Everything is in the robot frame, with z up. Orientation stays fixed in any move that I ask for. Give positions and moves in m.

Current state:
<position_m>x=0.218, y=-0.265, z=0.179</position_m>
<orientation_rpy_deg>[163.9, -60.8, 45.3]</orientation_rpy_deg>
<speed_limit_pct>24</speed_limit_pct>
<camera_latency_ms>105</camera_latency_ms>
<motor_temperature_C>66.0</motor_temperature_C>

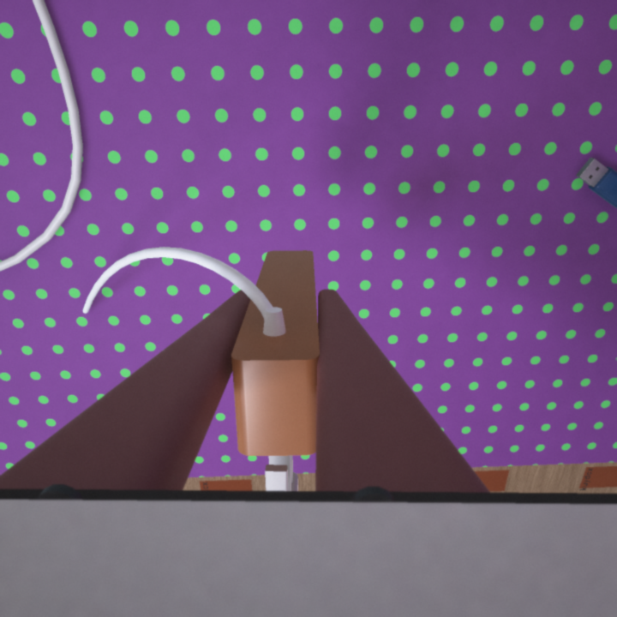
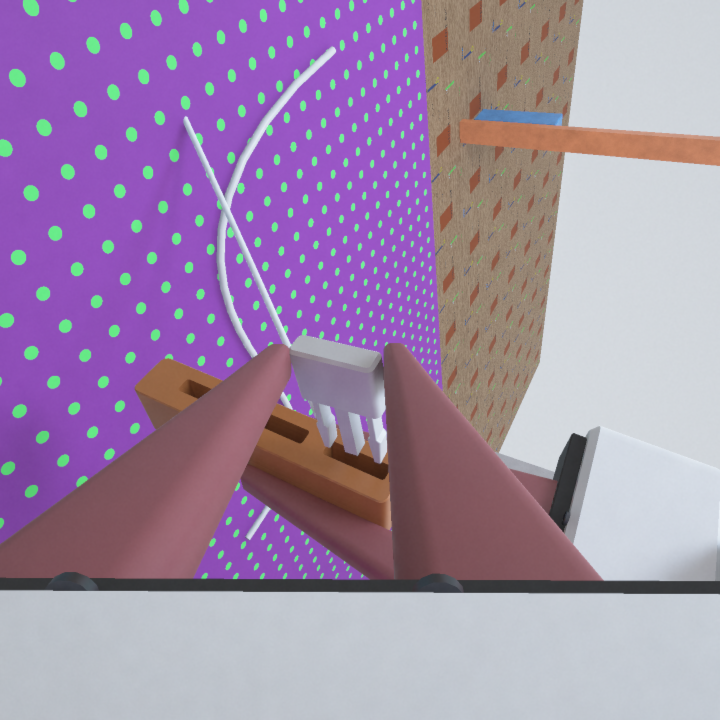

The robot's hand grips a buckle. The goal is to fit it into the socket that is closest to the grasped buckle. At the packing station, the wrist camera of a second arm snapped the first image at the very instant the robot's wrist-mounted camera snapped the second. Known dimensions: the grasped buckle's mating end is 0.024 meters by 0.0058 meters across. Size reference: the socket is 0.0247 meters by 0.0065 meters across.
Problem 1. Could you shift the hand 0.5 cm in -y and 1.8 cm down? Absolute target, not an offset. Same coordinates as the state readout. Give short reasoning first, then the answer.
Now at x=0.218, y=-0.265, z=0.179
Move by x=0.000, y=-0.005, z=-0.018
x: 0.218 + 0.000 = 0.218
y: -0.265 - 0.005 = -0.270
z: 0.179 - 0.018 = 0.161
Answer: x=0.218, y=-0.270, z=0.161

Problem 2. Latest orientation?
[163.9, -60.8, 45.3]
